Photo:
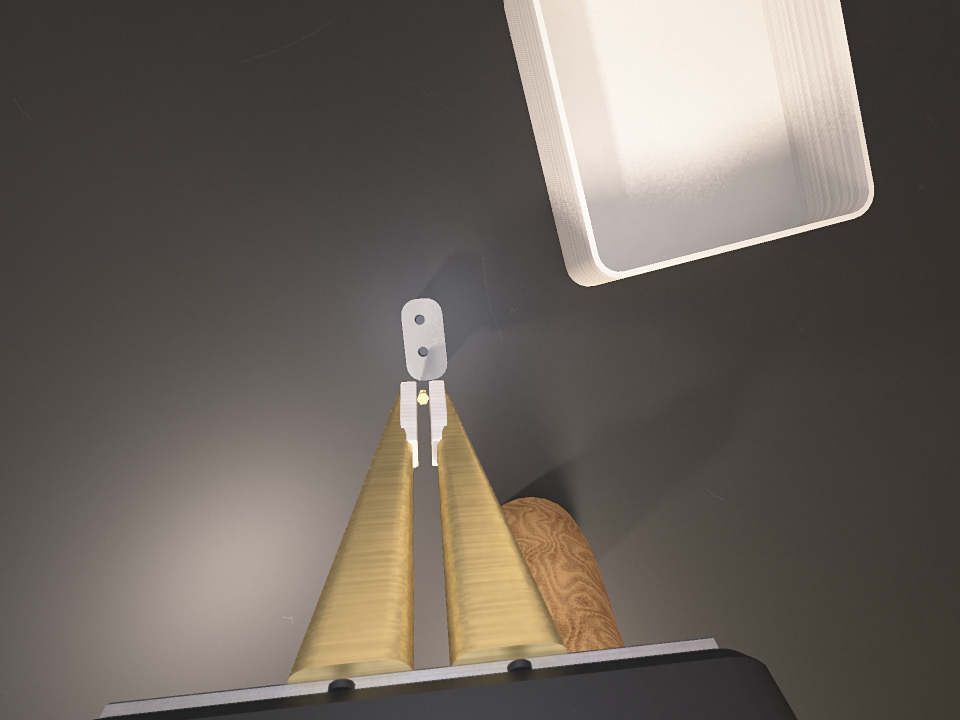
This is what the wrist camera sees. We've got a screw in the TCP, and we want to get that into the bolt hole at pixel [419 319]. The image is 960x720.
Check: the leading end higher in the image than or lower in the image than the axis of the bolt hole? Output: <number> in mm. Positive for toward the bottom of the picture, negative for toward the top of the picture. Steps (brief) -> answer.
Leading end at [422, 392], bolt hole at [419, 319]
Gap along the axis ≈ 1.5 mm
Pushed straight in, it lands at [422, 392]
Its miss has a component of 73.0 px toward the bottom of the picture
Scale that way ≈ 2.34 px/mm
Offset = 73.0 / 2.34 = 31.2 mm
So: 31.2

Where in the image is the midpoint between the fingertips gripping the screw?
[422, 393]

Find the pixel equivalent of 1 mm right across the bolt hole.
2.4

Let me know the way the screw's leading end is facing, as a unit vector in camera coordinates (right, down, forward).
[-0.12, -0.06, 0.99]

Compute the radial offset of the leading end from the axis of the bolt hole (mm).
31.3 mm

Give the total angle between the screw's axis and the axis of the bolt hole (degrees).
2°
